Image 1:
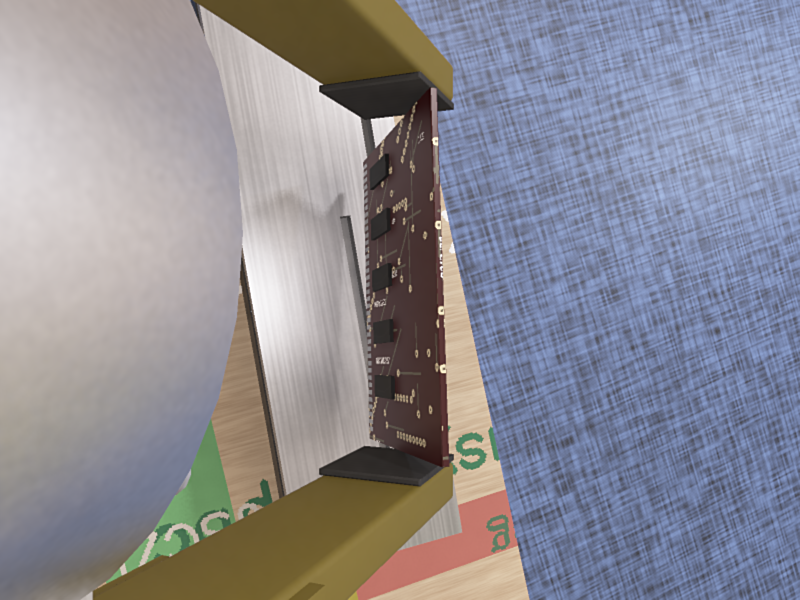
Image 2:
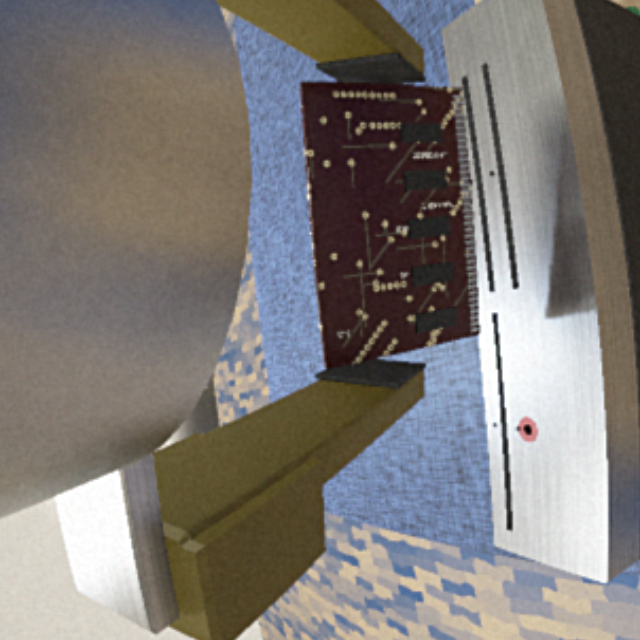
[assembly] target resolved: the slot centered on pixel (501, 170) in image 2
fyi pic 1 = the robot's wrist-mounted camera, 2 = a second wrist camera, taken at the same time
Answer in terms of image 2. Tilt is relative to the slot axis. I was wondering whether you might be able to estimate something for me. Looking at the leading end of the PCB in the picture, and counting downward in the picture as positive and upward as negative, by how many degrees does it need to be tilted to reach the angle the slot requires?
+6°
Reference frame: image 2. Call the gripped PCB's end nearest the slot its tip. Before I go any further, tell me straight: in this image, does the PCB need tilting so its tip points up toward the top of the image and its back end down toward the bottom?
No
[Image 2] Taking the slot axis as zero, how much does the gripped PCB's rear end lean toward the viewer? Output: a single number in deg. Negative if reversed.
-3
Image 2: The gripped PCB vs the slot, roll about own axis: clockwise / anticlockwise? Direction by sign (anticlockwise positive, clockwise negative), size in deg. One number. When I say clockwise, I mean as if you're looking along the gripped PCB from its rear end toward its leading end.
-10
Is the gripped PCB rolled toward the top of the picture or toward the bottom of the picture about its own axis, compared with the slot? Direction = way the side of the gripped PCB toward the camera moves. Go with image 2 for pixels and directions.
Down
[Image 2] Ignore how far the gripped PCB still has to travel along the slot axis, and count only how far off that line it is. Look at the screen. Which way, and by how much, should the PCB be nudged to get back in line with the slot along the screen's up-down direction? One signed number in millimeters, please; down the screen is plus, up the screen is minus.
-14 mm
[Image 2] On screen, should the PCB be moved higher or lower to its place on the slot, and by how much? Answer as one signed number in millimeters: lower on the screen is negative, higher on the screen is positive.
+14 mm
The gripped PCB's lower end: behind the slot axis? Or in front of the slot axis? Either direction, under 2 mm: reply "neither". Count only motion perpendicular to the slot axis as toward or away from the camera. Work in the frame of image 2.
In front
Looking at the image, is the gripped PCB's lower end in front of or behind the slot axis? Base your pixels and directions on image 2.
In front
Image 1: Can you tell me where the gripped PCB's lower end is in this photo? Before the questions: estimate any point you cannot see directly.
(368, 297)
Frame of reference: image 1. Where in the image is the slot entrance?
(367, 344)
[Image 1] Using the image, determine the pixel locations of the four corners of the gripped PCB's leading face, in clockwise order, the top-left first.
(363, 168), (368, 168), (374, 431), (369, 432)
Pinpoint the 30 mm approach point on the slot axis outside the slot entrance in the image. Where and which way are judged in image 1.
(391, 352)
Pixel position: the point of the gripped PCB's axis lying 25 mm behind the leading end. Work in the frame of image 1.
(396, 287)
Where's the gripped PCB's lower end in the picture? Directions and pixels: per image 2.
(471, 211)
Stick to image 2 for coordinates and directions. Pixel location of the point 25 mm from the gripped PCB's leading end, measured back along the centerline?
(403, 217)
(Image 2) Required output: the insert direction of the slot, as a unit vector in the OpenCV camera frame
[0.85, 0.00, 0.52]
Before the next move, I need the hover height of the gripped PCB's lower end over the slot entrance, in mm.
16
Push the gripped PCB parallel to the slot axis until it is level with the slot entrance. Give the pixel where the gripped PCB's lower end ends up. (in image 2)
(507, 212)
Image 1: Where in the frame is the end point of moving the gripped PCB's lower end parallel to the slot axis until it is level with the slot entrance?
(357, 297)
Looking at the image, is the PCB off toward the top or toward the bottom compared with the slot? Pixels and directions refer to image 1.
It's off toward the top of the image.
